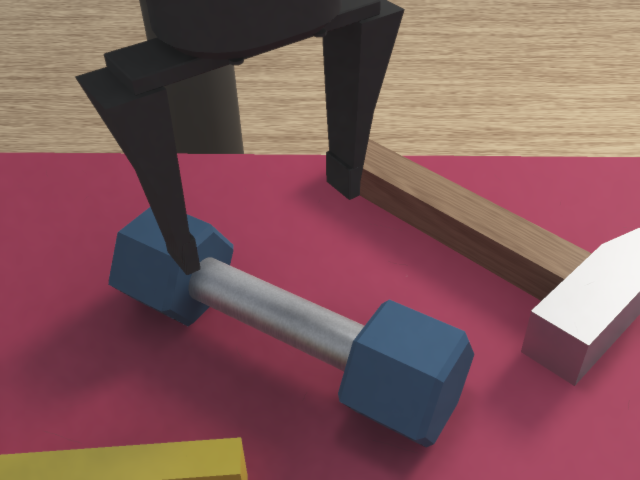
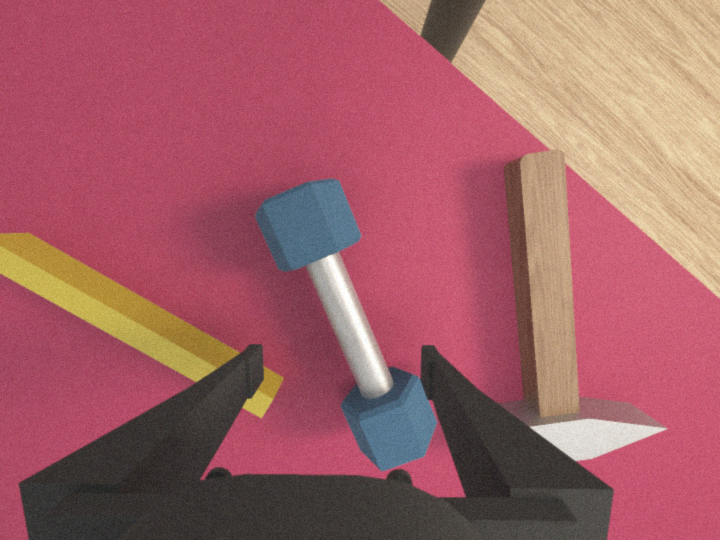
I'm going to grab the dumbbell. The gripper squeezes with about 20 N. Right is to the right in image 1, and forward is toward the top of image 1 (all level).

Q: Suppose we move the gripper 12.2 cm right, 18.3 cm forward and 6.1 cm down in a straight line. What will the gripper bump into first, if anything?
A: Nothing
